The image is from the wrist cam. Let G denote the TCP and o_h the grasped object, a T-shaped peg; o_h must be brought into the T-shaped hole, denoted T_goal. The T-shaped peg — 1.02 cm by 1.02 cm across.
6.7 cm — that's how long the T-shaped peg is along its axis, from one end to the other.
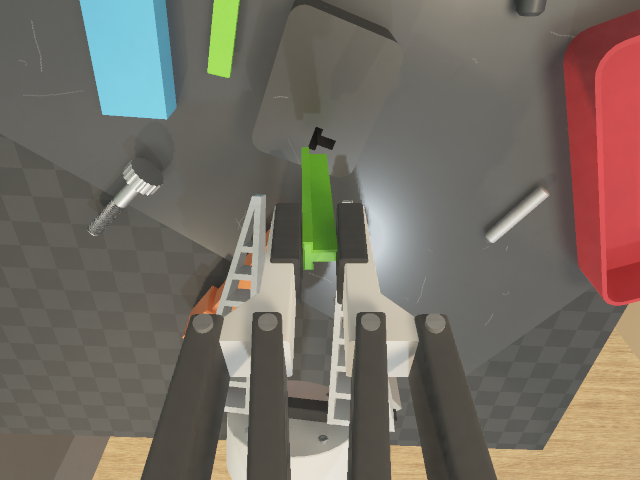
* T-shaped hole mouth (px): (322, 141)
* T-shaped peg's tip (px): (314, 158)
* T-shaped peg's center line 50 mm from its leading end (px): (318, 224)
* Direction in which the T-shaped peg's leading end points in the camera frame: [-0.04, -0.58, 0.82]
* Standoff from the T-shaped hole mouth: 18.8 mm
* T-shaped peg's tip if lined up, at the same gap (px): (323, 158)
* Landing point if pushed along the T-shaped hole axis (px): (314, 140)
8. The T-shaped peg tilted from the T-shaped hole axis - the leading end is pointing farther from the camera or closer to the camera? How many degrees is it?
Closer, 1 degree
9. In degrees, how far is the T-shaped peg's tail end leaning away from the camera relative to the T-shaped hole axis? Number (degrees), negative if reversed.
1
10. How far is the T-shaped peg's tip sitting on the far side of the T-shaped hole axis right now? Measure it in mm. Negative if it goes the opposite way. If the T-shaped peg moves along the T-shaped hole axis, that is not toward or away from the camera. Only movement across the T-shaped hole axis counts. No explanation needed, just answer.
-0.4
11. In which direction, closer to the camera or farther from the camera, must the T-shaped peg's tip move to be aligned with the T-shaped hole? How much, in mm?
Farther, 0.4 mm
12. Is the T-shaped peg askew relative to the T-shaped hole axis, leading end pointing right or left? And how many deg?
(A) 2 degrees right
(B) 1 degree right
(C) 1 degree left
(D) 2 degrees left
D
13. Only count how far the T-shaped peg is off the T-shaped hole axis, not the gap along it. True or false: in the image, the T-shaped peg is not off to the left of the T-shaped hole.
False
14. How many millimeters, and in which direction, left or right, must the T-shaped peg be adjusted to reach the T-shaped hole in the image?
3.7 mm, right
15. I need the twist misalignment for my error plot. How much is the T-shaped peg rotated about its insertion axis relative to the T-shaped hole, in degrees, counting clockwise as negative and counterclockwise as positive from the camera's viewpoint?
21°
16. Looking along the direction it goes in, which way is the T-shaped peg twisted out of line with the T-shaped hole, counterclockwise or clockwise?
It's twisted 21° counterclockwise out of line.
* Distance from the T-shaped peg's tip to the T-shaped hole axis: 3.8 mm
